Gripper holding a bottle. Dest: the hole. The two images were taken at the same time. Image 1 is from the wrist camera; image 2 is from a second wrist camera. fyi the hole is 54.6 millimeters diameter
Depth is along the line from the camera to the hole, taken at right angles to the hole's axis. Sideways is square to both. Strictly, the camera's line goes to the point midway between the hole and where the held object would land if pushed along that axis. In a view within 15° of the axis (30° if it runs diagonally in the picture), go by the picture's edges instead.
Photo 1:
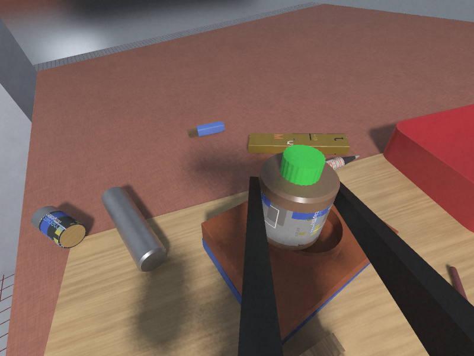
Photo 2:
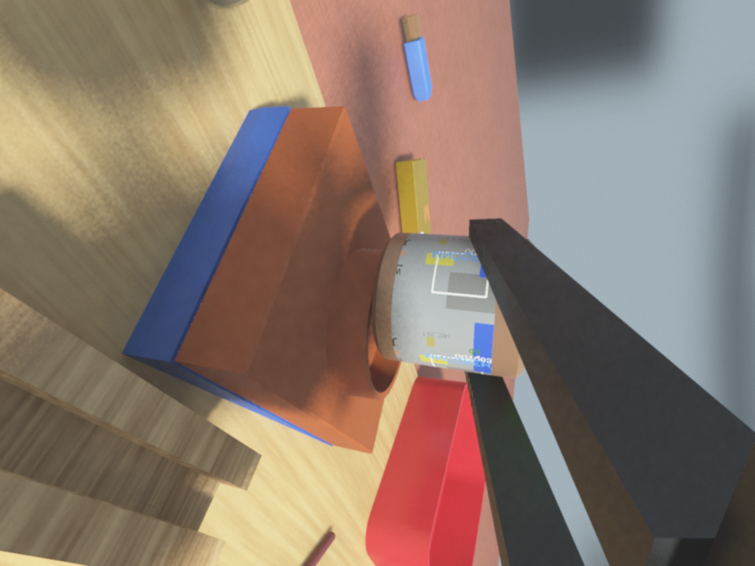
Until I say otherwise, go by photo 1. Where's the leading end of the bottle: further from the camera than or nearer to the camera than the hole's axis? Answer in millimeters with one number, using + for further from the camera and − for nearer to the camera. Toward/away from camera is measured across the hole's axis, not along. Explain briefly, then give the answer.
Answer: Photo 1: leading end at (286, 223), hole at (305, 221)
Photo 2: leading end at (391, 295), hole at (391, 324)
Let g be the gap along the axis, d the offset away from photo 1's camera, and s the offset to the right in photo 1
s ≈ -13.1 mm
In photo 1 it looks -6.5 mm out along the axis: 0.67 g + 0.74 d + 0.04 s = -6.5
In photo 2 it looks -1.3 mm out along the axis: 0.96 g + 0.26 d + 0.05 s = -1.3
Solving: g = 2.0 mm, d = -9.9 mm
So: -9.9
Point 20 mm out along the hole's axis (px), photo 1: (312, 203)
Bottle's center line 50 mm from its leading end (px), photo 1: (299, 171)
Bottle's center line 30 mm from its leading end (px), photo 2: (470, 303)
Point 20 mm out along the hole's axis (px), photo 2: (439, 330)
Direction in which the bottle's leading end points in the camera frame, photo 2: [-0.95, -0.09, 0.31]
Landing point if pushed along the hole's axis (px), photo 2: (386, 294)
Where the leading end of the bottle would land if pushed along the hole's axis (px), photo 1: (285, 224)

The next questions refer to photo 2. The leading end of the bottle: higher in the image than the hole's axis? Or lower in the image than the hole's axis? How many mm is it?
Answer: Higher, 11.7 mm

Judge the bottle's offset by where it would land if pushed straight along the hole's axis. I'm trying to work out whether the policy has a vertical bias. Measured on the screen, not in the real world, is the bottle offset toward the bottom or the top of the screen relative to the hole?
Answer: Top
